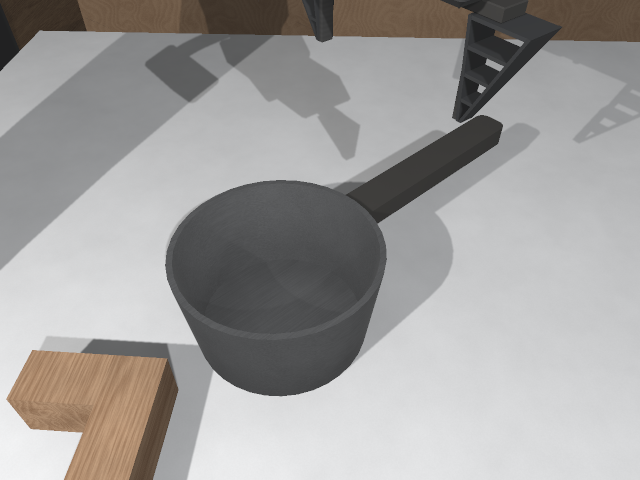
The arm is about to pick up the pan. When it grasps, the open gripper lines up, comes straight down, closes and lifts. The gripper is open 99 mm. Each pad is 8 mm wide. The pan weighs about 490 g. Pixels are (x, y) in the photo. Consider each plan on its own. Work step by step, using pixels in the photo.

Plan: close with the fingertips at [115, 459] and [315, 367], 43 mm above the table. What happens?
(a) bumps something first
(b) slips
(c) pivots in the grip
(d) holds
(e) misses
Way in: a finger hits the pan at [328, 327].
Answer: a

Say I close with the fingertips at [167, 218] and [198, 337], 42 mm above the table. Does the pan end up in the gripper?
Way in: a finger hits the pan at [188, 311].
Answer: No.
